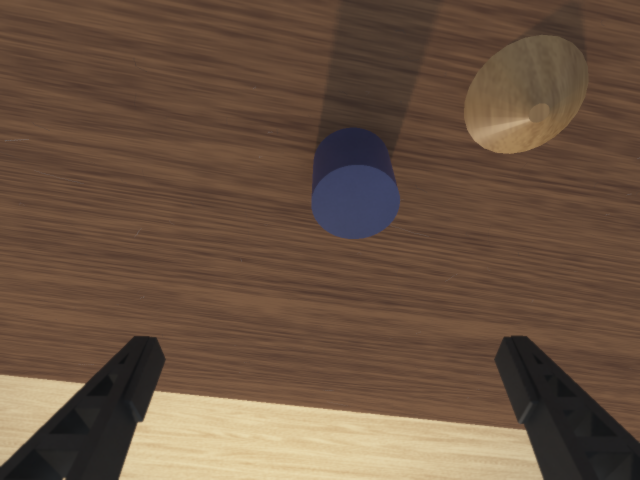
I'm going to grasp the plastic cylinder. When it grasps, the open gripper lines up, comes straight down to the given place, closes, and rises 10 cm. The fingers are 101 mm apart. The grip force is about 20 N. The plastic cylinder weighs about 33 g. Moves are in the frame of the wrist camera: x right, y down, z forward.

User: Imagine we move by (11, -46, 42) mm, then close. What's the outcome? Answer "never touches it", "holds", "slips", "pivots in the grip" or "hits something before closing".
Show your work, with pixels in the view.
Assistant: Open fingertips: (229, 207) and (479, 205)
Their height above the table: 39 mm
Way in: clear.
Between the pads: nothing. They close 4 mm short of it.
Answer: never touches it
